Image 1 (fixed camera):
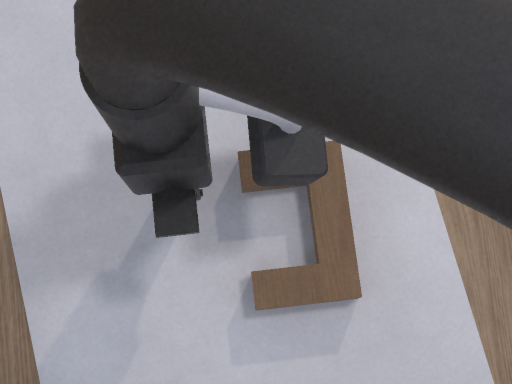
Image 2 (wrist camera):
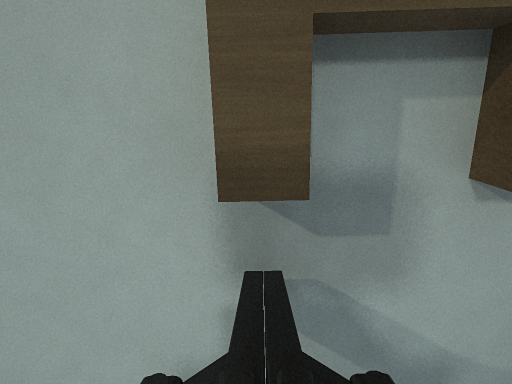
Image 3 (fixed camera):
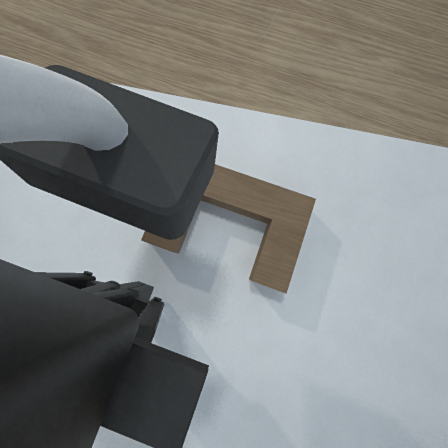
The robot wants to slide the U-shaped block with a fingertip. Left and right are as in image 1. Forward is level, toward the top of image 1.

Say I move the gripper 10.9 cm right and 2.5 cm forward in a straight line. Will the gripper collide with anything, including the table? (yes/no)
yes
